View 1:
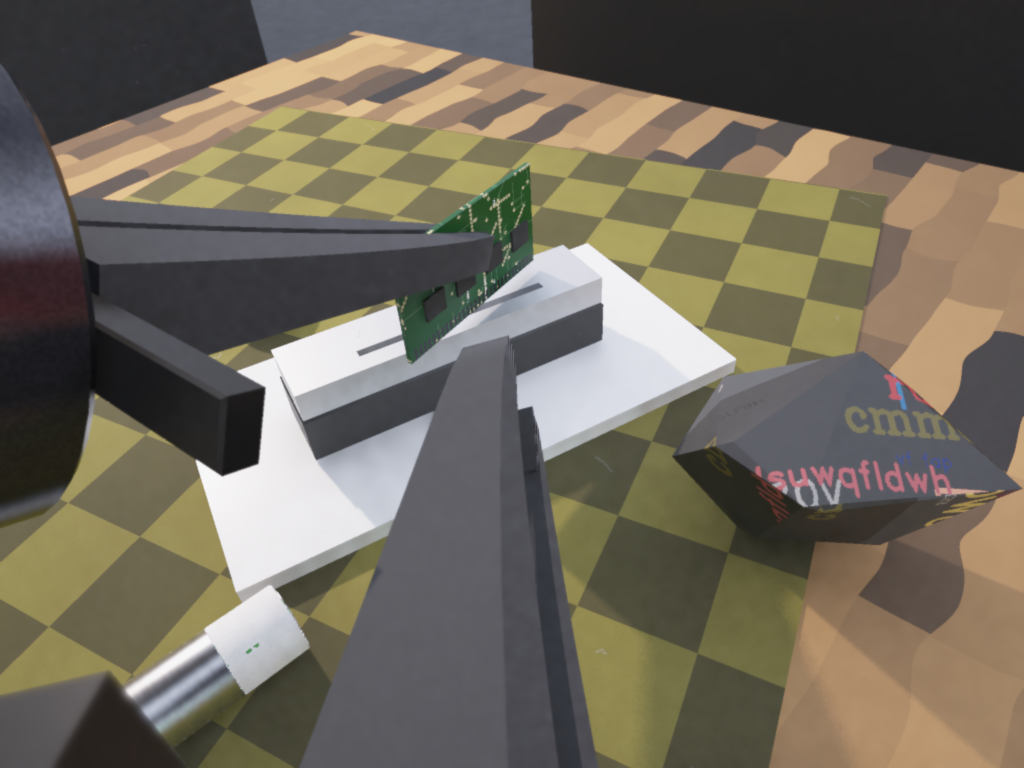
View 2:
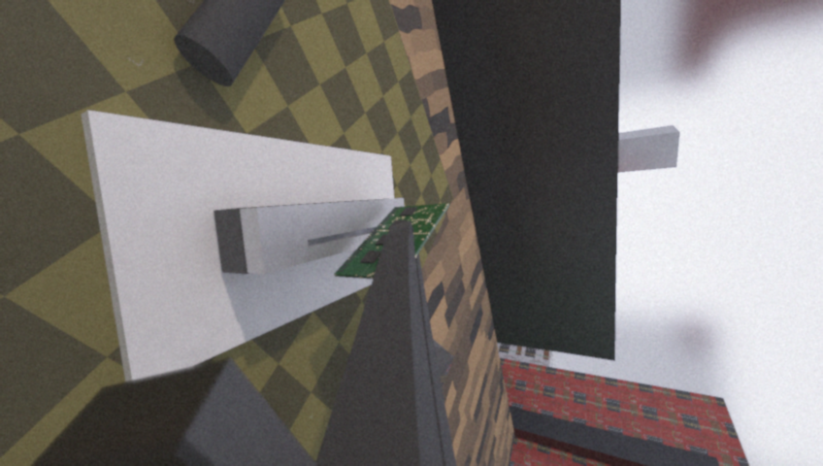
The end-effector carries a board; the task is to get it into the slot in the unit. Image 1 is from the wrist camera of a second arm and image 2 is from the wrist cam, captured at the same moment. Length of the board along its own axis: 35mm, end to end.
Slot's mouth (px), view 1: (453, 317)
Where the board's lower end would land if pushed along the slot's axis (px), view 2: (364, 237)
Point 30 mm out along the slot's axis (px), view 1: (441, 233)
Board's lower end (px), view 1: (475, 307)
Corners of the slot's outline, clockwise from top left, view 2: (307, 239), (389, 224), (389, 229), (308, 247)
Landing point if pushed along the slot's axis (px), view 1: (476, 314)
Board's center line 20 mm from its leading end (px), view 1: (469, 252)
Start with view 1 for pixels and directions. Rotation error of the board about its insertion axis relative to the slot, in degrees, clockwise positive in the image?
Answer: -25
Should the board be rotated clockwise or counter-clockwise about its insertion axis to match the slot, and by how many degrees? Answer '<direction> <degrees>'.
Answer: clockwise 25
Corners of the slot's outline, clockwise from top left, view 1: (355, 351), (538, 282), (543, 286), (359, 356)
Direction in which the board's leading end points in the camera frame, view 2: [-0.87, 0.02, 0.50]
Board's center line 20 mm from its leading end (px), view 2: (401, 236)
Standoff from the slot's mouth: 2.8 mm
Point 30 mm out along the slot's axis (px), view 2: (407, 232)
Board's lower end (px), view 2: (368, 236)
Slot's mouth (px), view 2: (355, 233)
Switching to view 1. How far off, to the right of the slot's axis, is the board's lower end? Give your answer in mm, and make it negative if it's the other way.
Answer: +7.2
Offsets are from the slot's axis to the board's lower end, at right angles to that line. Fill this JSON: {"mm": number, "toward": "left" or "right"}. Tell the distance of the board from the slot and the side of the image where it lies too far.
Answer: {"mm": 7.2, "toward": "right"}
